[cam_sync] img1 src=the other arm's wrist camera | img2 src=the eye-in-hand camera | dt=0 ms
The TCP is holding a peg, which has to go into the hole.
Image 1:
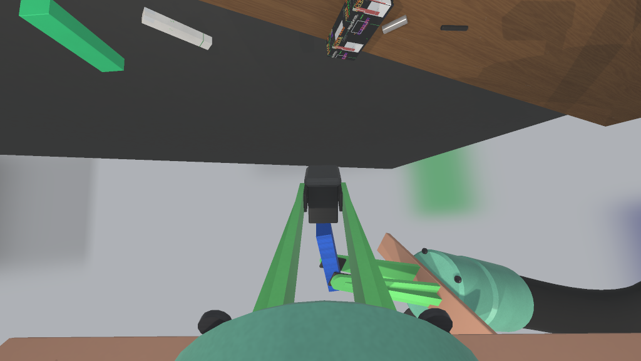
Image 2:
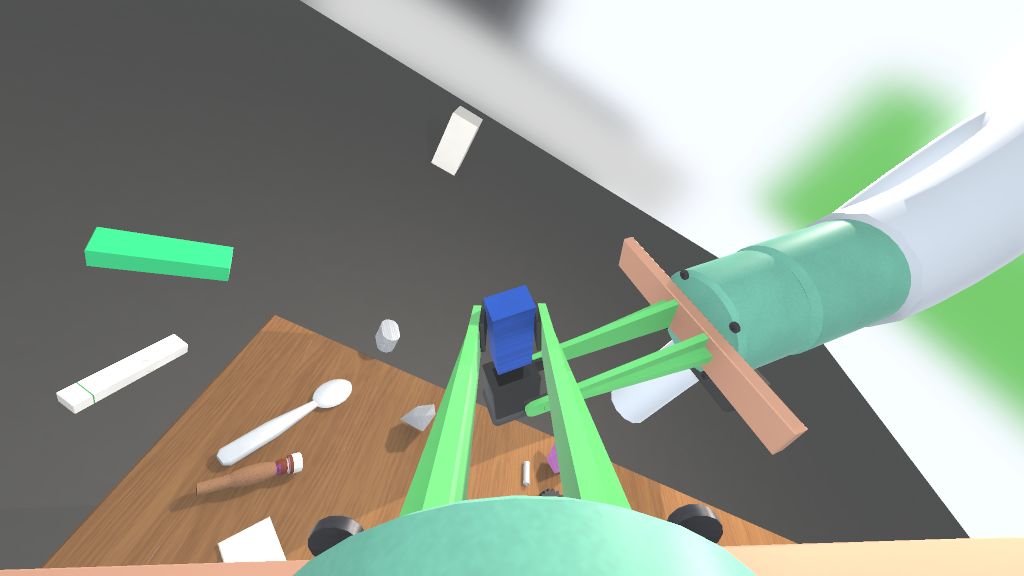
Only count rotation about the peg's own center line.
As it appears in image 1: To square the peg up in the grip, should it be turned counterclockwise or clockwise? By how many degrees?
19° counterclockwise

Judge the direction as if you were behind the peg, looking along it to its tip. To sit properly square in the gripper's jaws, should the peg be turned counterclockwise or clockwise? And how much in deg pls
19° clockwise

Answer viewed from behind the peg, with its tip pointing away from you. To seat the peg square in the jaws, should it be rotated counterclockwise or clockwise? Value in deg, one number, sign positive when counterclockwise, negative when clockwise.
-19

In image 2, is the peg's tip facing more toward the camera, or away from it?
away
